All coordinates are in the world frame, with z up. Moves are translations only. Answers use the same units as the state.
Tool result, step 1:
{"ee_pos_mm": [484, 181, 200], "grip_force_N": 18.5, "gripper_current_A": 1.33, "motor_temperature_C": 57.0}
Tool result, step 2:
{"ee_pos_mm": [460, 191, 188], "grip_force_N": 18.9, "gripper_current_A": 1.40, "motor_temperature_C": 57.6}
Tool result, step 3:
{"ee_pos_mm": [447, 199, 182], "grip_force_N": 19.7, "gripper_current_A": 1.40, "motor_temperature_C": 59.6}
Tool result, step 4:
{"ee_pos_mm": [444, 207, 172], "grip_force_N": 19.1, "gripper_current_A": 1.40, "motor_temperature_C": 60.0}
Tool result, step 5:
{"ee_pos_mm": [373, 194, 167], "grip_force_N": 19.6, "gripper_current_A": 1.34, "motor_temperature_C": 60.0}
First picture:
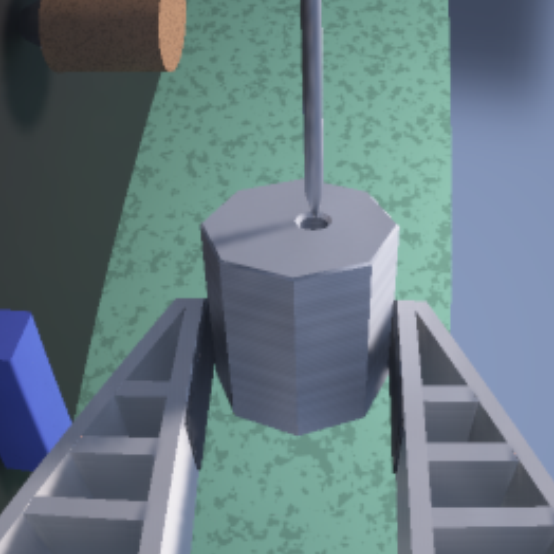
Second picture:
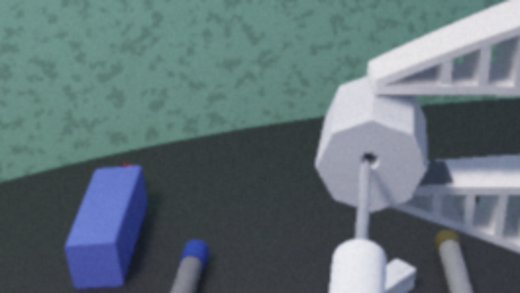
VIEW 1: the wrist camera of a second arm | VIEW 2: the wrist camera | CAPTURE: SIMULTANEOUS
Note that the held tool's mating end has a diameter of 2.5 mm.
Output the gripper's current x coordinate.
373 mm
